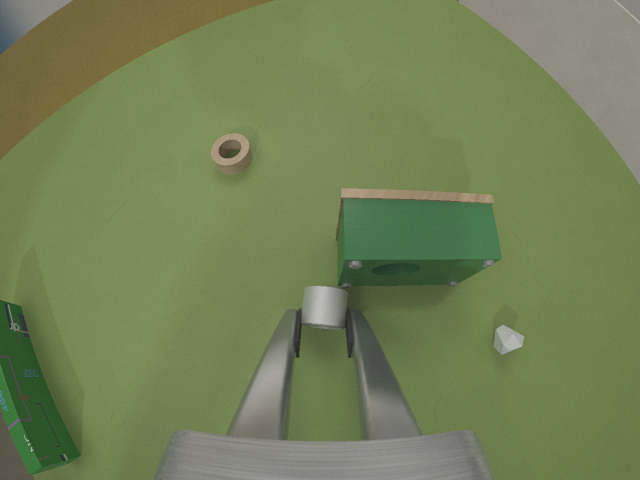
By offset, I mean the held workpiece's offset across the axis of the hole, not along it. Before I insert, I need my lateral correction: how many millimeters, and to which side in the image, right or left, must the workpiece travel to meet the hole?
38.5 mm, right
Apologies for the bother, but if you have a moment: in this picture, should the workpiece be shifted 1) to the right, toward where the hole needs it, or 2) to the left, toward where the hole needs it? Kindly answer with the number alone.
1
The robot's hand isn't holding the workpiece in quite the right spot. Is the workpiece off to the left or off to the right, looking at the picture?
It's off to the left.
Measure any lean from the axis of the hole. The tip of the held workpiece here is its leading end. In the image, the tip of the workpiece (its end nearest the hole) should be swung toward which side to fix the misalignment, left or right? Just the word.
left
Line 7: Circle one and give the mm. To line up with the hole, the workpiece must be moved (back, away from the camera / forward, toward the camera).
Forward, toward the camera, 22.9 mm
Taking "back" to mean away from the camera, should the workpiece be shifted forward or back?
forward
